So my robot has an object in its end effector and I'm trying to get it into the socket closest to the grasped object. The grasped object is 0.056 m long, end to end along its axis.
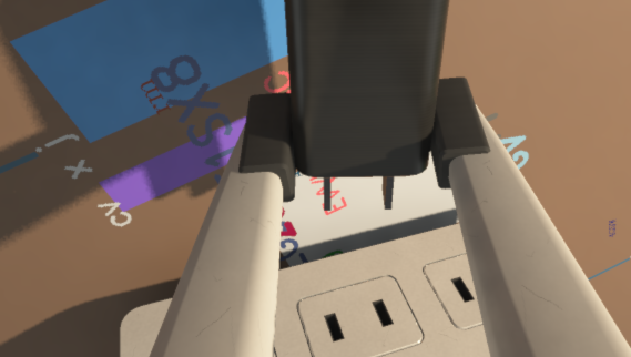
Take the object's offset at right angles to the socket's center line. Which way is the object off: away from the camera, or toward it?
away
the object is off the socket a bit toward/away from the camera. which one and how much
away, 3.2 mm
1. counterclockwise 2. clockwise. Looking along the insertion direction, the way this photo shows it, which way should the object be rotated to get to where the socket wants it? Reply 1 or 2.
1
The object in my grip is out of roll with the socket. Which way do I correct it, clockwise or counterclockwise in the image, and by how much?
Counterclockwise, by 17°.
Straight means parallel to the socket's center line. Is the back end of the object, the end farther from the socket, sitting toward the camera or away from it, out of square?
Toward the camera
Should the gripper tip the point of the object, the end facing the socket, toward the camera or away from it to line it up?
Toward the camera
